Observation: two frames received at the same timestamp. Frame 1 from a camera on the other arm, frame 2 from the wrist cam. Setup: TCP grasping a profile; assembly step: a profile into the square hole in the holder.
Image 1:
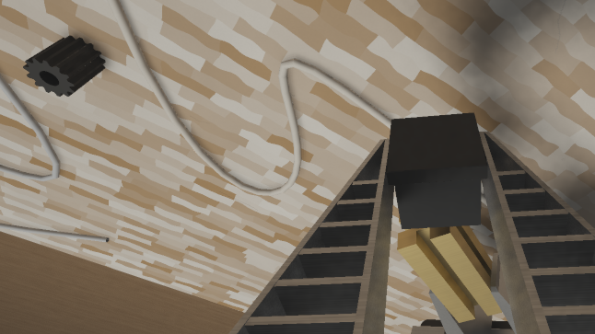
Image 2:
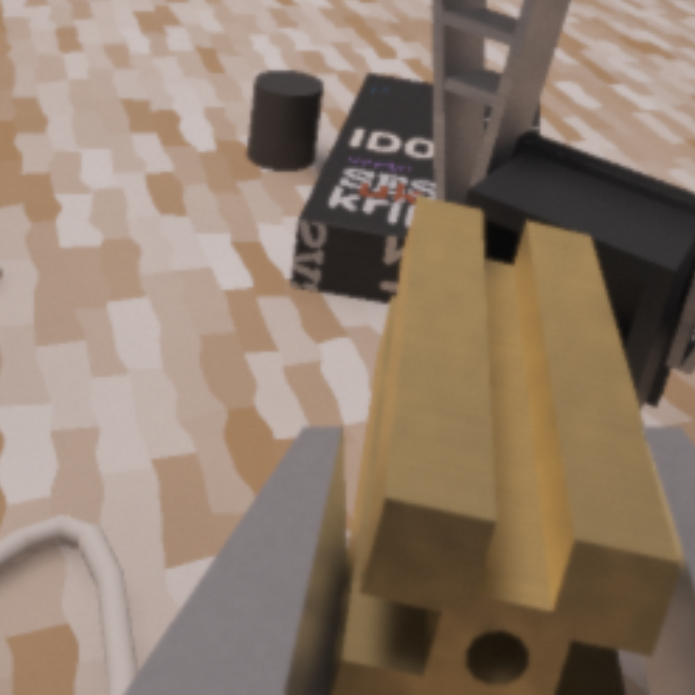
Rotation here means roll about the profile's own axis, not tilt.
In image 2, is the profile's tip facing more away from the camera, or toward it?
away

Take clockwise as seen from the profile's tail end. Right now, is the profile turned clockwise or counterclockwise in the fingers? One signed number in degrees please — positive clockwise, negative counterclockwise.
14.1

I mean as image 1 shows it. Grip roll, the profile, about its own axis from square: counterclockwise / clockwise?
counterclockwise

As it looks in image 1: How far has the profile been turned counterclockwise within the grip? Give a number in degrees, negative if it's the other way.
14.1

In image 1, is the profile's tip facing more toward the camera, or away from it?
toward

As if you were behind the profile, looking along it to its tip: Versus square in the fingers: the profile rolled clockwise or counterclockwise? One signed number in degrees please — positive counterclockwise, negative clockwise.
-14.1
